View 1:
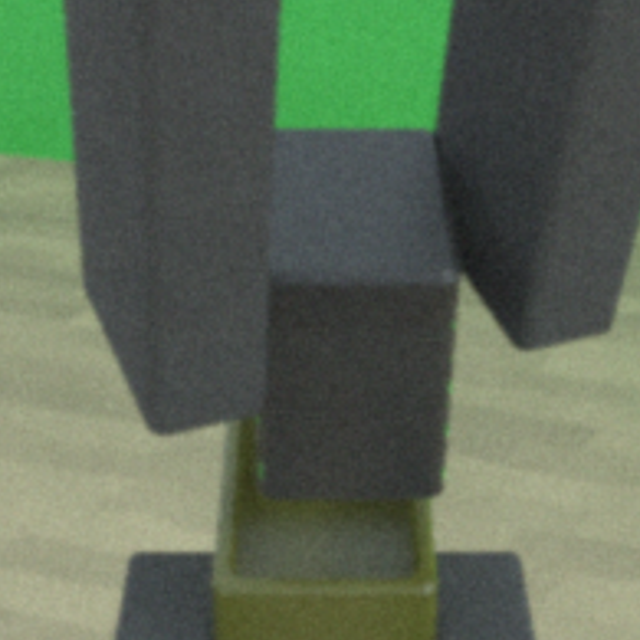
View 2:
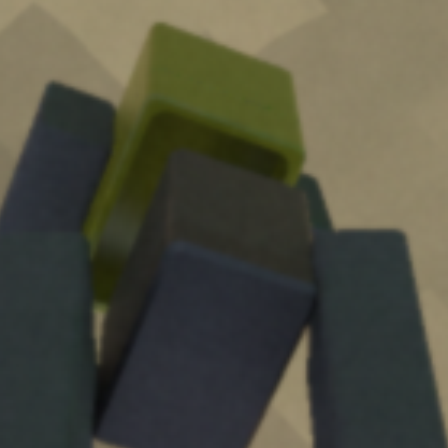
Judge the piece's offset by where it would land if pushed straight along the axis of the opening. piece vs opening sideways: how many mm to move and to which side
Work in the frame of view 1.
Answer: 1.9 mm, left
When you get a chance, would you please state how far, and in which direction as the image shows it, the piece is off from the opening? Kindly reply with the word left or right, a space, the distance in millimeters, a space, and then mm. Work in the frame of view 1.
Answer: right 1.9 mm
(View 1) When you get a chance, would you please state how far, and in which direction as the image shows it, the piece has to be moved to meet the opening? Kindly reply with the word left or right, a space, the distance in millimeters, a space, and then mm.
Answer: left 1.9 mm
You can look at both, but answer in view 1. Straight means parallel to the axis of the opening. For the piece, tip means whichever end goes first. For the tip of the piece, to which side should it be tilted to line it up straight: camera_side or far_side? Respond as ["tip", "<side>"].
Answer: ["tip", "camera_side"]
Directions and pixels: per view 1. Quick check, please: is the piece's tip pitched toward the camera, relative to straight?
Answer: No
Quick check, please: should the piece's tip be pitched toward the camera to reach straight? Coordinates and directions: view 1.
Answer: Yes
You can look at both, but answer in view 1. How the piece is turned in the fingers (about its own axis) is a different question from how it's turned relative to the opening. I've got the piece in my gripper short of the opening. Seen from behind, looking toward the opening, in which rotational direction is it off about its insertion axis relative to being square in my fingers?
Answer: Clockwise
